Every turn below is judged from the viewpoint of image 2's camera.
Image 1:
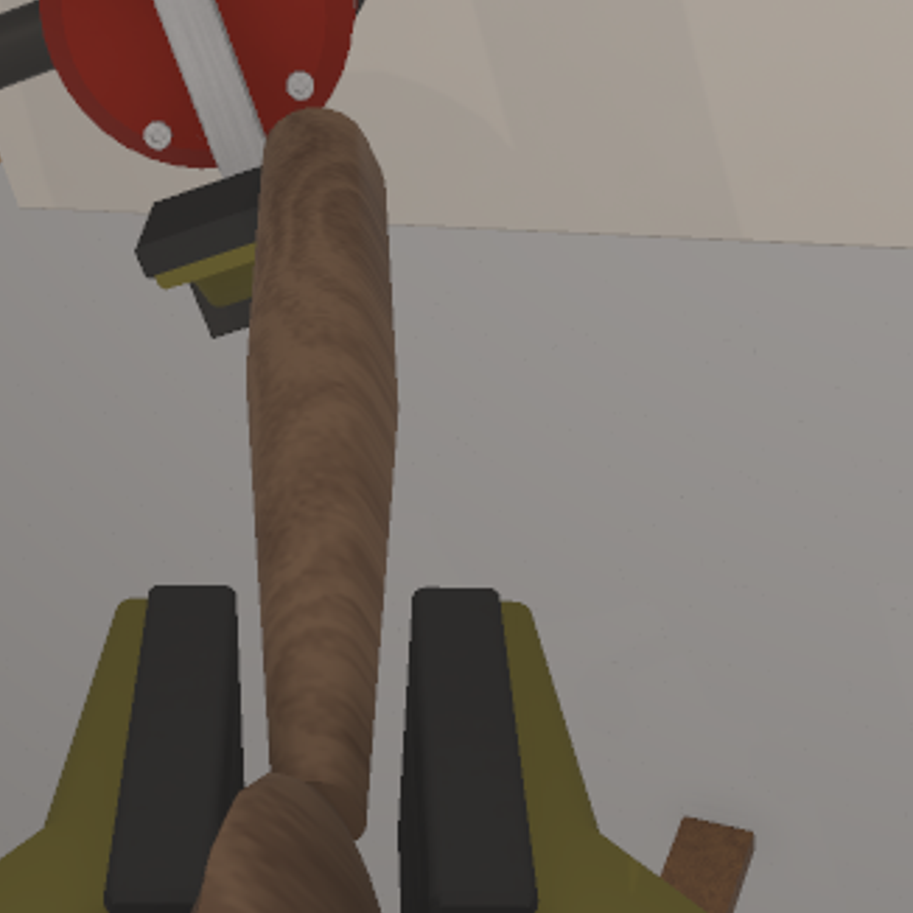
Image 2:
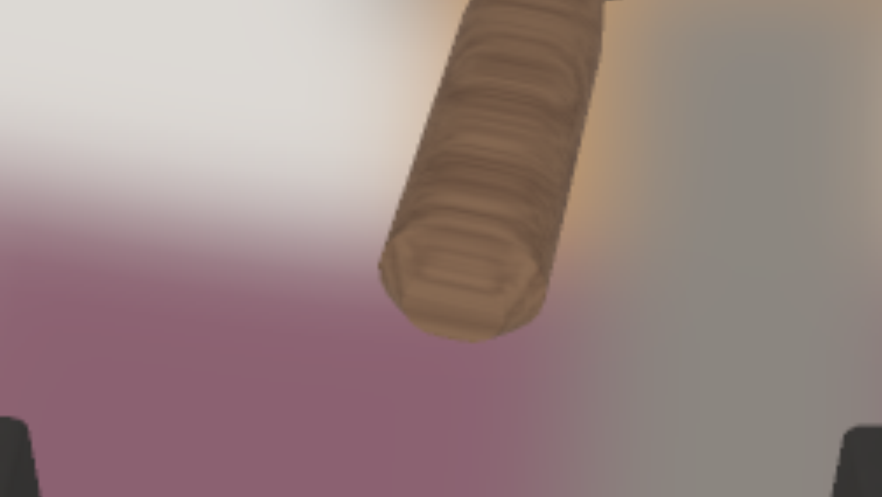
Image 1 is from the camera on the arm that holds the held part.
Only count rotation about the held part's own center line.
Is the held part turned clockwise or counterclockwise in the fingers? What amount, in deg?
clockwise, 25.5°
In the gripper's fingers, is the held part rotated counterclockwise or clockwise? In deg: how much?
clockwise, 25.5°
